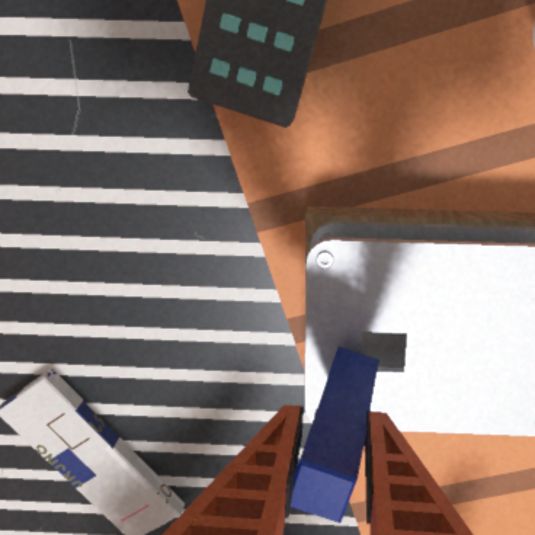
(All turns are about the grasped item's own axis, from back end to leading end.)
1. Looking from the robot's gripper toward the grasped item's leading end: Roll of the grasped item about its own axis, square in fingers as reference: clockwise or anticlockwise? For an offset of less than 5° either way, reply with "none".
clockwise
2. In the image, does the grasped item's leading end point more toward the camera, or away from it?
away
